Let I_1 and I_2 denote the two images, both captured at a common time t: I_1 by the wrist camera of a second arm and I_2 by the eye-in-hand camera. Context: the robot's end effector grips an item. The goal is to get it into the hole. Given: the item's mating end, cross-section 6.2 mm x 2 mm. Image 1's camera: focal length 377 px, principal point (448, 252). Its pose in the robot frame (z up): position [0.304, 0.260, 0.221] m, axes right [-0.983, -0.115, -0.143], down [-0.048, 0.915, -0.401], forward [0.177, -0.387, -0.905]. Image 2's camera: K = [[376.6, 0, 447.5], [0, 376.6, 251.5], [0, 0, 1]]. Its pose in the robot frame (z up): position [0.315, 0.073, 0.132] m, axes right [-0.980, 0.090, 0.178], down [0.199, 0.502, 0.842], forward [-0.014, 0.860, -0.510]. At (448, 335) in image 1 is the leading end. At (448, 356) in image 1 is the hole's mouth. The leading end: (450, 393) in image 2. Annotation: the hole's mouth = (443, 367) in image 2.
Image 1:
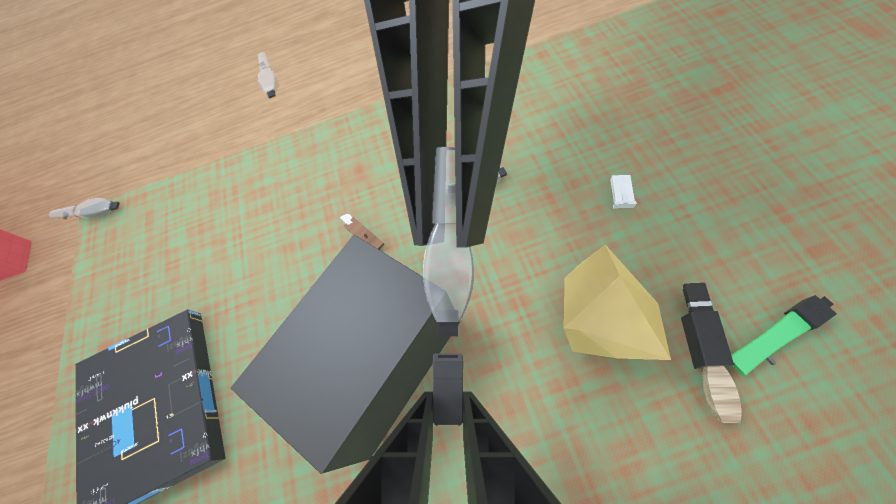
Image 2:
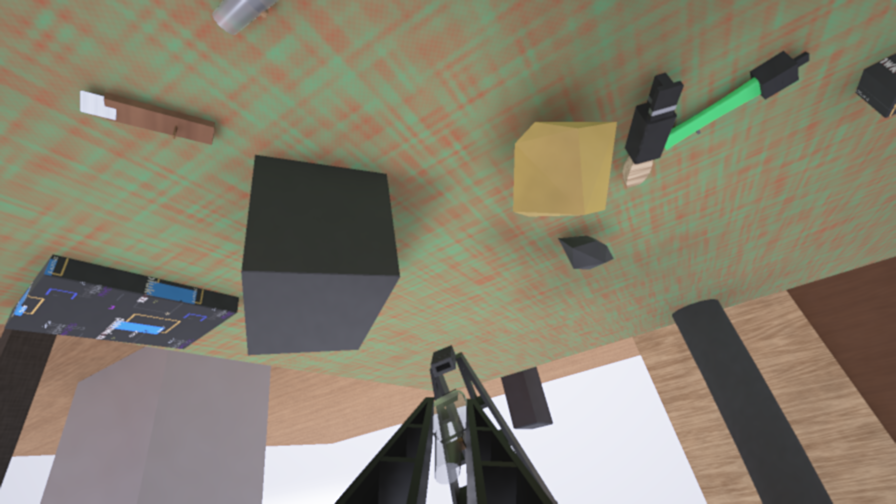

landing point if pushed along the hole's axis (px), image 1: (448, 367)
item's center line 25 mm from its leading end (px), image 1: (448, 257)
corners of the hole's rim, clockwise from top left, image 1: (438, 355), (457, 355), (458, 358), (437, 358)
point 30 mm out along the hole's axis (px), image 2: (440, 390)
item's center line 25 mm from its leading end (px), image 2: (449, 419)
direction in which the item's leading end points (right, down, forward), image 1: [0.00, 0.99, 0.11]

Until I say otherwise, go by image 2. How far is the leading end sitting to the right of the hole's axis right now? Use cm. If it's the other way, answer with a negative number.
+0.39

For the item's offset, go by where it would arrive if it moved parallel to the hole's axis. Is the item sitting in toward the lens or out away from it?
out

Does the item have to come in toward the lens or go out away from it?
in
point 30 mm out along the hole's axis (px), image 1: (448, 270)

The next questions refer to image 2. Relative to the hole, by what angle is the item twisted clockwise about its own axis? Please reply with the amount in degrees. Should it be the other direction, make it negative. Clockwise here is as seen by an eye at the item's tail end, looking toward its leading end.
-5
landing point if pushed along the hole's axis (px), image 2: (450, 385)

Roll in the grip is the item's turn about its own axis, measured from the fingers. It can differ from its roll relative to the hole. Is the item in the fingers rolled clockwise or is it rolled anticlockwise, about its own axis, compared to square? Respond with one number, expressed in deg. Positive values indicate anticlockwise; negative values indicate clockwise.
+29
